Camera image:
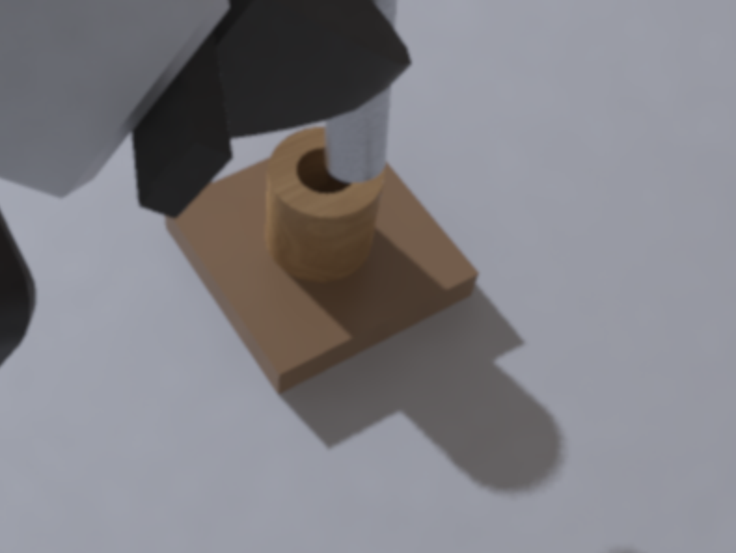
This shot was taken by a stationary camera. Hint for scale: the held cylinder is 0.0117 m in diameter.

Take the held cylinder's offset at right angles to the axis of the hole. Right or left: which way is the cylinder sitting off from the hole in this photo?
right

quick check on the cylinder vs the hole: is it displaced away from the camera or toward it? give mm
toward the camera, 9.0 mm

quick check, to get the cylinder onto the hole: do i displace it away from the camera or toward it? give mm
away from the camera, 9.0 mm

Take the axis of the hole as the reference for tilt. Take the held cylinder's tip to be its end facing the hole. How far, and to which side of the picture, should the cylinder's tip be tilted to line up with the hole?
5° to the left

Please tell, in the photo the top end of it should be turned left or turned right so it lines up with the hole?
right
